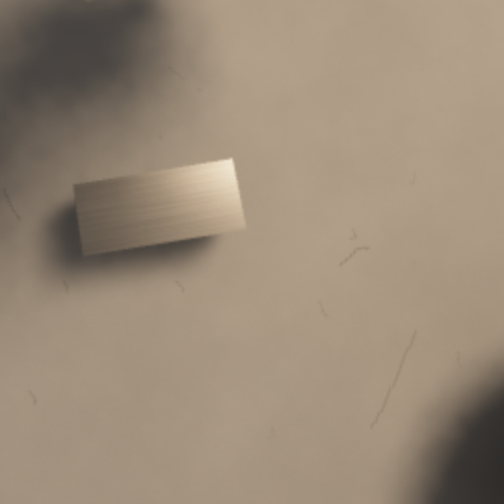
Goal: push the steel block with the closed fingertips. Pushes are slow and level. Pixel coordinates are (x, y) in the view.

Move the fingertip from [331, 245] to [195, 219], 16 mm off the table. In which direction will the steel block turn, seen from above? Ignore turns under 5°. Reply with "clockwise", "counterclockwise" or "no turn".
no turn
